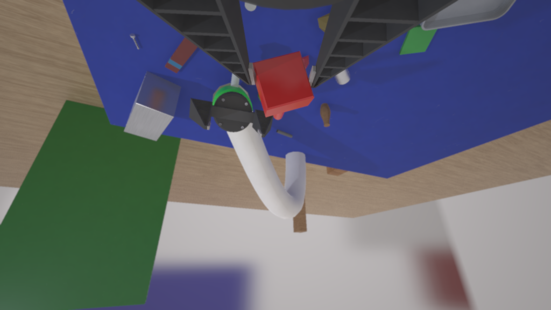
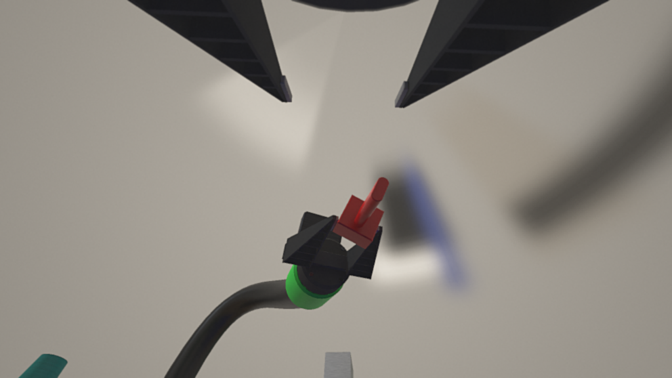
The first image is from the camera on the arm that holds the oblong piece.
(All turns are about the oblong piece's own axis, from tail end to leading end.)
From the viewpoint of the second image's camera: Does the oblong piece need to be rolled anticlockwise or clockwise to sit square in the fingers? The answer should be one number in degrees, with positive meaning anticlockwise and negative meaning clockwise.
20
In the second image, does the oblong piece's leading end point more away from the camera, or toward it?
toward
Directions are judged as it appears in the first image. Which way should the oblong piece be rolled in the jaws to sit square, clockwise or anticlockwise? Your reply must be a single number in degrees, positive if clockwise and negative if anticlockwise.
20
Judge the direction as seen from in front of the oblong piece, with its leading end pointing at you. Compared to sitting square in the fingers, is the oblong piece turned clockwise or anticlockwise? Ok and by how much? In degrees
clockwise, 20°
